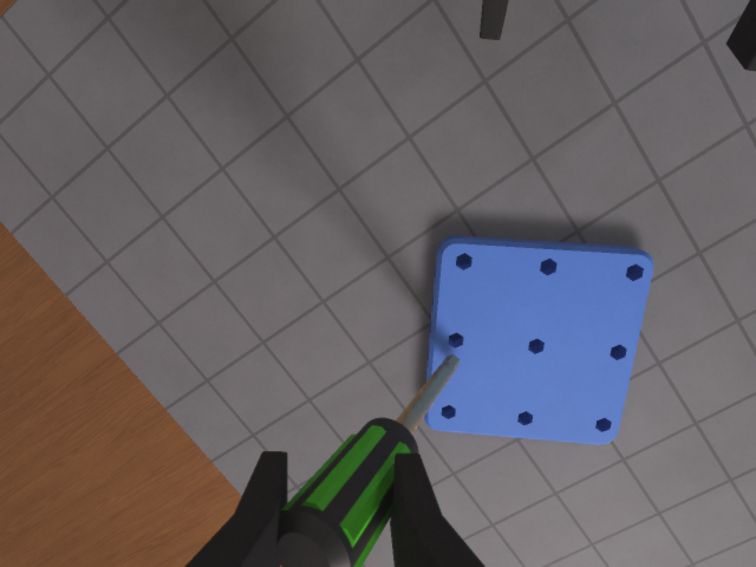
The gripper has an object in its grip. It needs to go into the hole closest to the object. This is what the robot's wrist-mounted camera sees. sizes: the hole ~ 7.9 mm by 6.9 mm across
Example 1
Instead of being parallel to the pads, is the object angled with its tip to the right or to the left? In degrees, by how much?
28 deg right

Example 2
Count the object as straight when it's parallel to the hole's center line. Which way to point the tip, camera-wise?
Toward the camera.

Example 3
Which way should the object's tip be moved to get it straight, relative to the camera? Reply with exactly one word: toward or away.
toward

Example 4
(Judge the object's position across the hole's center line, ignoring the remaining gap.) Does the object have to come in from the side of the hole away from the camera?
Yes

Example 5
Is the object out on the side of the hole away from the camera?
Yes

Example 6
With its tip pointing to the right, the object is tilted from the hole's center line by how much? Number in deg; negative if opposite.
19

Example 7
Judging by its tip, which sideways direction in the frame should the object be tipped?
Left
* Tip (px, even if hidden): x=453, y=361
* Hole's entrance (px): x=455, y=340
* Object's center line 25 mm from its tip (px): x=436, y=382
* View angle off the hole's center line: 23 deg
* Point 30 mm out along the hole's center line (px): x=462, y=368
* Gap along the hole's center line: 3.3 mm
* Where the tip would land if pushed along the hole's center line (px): x=452, y=358
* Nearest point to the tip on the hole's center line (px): x=456, y=343
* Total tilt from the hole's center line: 20 deg
